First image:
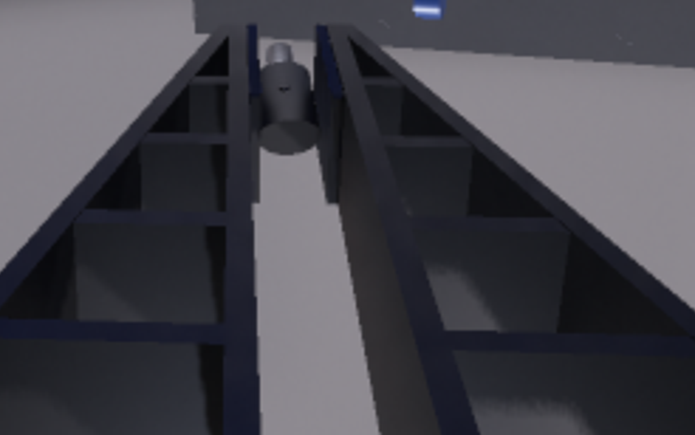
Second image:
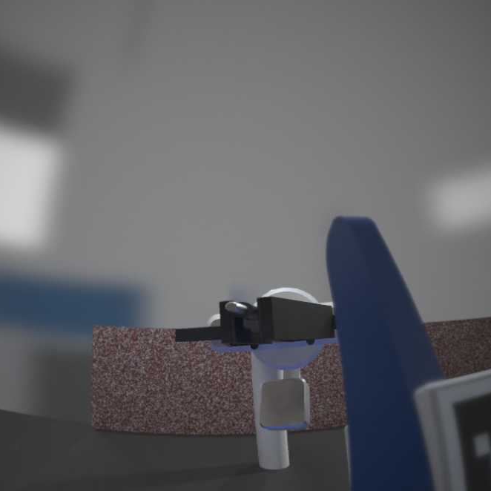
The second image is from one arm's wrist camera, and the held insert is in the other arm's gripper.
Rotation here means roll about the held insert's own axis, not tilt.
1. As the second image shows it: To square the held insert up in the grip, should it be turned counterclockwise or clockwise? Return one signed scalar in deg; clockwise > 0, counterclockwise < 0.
-6

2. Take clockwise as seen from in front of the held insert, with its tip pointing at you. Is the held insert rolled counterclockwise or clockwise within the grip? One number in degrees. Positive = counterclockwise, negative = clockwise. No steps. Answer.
-6
